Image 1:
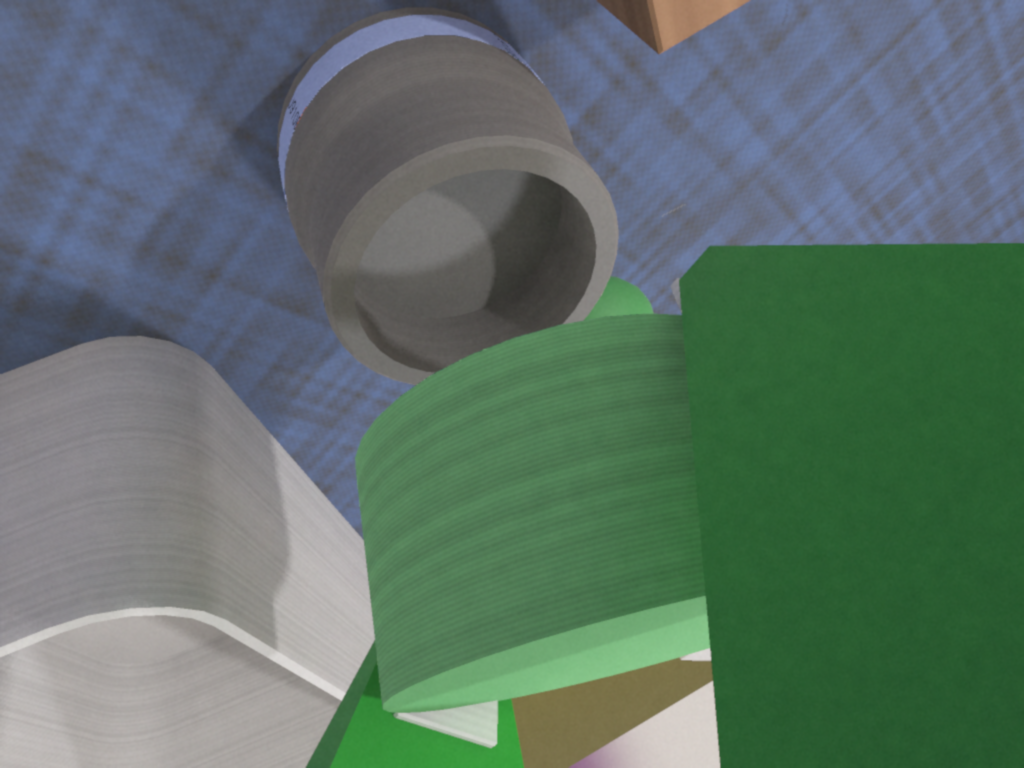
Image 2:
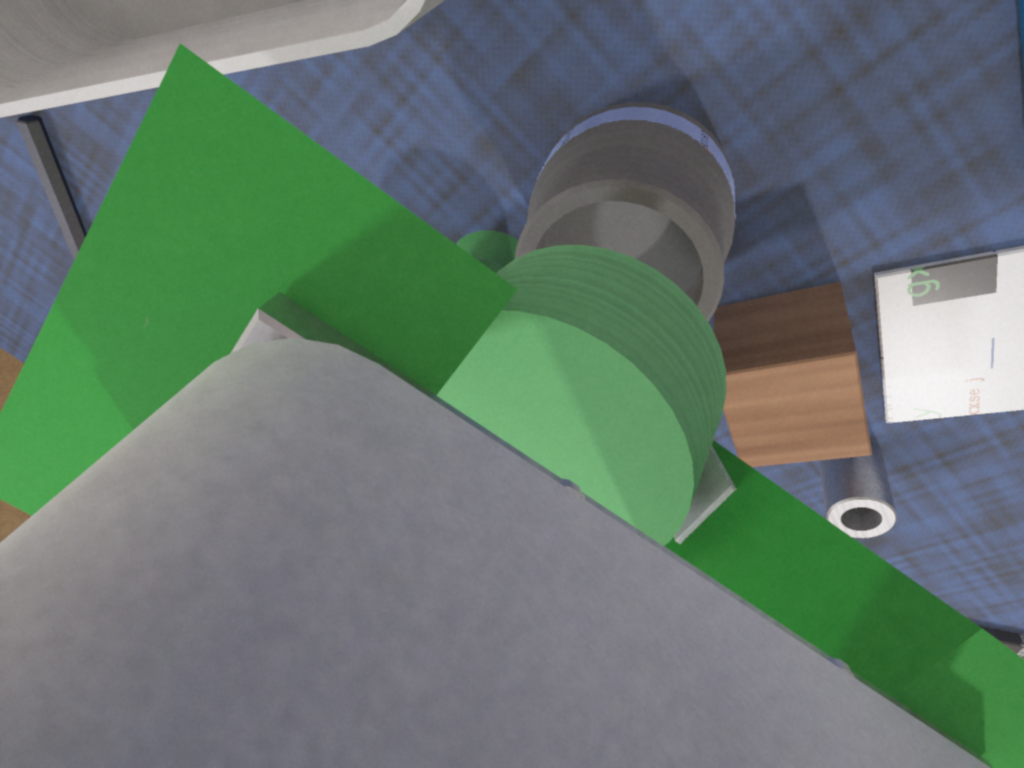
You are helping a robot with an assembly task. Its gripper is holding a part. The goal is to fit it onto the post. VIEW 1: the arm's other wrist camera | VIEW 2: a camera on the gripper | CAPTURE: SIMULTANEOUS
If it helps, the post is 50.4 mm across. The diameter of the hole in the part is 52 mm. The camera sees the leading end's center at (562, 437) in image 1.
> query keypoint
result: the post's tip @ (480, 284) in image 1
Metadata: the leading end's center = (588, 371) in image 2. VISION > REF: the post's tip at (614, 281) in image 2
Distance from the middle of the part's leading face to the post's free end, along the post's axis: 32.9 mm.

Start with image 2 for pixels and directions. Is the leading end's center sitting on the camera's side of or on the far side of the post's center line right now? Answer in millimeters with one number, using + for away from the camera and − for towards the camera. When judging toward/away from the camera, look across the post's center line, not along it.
2
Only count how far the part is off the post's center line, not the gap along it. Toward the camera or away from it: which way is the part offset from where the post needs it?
Away
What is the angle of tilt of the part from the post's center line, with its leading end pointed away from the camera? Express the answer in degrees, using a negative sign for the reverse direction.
5
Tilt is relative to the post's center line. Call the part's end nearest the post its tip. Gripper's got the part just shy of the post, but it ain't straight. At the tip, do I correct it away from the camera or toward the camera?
Toward
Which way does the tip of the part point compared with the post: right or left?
Right
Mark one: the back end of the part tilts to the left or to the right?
left
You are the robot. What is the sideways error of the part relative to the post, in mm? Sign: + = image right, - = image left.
-1 mm
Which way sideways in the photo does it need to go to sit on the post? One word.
right
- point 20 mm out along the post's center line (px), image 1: (521, 368)
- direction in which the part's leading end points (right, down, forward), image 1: [-0.22, -0.85, 0.48]
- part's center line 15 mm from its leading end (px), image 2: (562, 411)
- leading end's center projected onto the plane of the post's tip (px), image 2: (610, 285)
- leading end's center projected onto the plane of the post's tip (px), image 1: (489, 287)
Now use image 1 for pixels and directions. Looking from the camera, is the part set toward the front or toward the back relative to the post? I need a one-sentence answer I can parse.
It is set toward the back.
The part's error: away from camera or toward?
Away from the camera.
